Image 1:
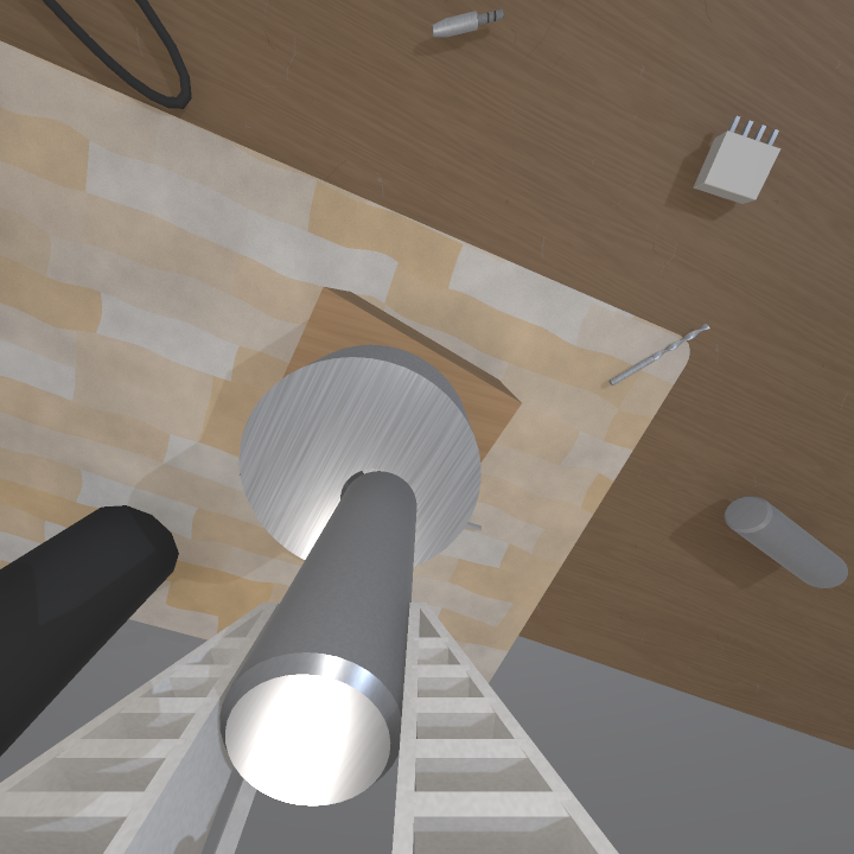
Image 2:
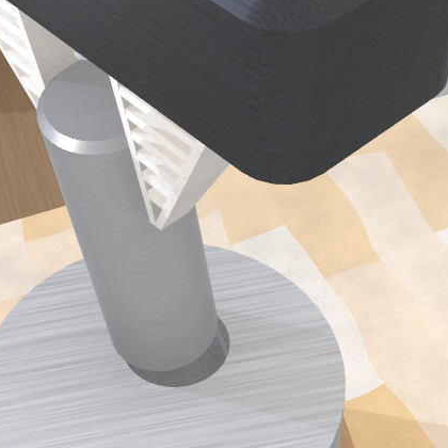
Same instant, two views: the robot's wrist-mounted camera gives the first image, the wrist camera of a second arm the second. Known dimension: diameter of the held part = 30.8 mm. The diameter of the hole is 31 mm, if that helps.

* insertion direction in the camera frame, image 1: [0.00, -0.33, 0.95]
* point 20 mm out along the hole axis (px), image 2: [172, 298]
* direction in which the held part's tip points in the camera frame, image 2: [0.16, 0.57, 0.80]
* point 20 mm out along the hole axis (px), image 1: [368, 528]
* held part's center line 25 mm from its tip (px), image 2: [150, 277]
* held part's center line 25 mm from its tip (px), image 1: [371, 534]
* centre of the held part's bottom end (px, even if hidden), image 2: [164, 328]
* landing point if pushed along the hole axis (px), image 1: [382, 497]
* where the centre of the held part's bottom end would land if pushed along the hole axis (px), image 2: [165, 340]
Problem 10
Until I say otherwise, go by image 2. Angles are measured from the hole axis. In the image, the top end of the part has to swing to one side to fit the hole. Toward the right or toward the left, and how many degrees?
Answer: Toward the right, 6°
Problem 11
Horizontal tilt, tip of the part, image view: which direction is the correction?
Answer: Left
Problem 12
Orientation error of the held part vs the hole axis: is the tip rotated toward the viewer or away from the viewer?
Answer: away
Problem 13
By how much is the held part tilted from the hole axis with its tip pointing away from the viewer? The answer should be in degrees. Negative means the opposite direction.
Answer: 4
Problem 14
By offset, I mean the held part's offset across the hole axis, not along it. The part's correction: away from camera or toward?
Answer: Toward the camera.
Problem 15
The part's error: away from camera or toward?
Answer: Away from the camera.
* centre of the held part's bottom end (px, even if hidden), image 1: [380, 504]
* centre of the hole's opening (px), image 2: [175, 343]
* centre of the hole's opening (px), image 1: [375, 500]
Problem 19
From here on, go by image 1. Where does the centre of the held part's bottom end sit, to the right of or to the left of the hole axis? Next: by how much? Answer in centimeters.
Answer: 0.2 cm right
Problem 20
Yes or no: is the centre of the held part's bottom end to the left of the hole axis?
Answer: no
